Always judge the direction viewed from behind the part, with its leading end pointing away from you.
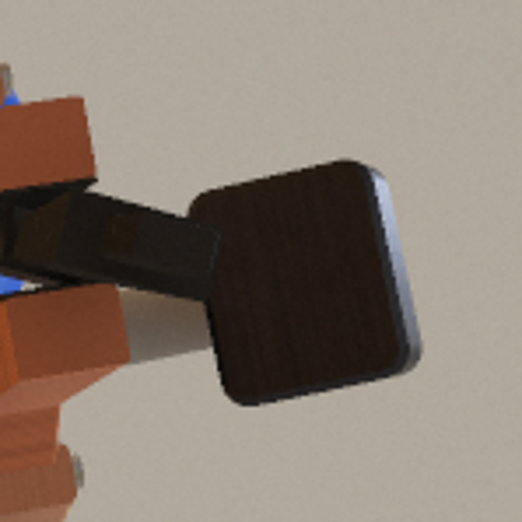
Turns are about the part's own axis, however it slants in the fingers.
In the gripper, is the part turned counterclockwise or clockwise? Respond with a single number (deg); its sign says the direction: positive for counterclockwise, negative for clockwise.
23.5
